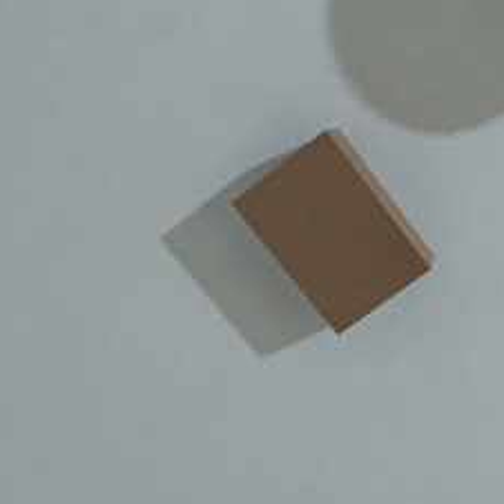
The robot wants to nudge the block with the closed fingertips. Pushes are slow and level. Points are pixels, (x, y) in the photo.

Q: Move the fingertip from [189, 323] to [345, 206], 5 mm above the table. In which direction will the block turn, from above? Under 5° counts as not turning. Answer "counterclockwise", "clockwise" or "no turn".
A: clockwise
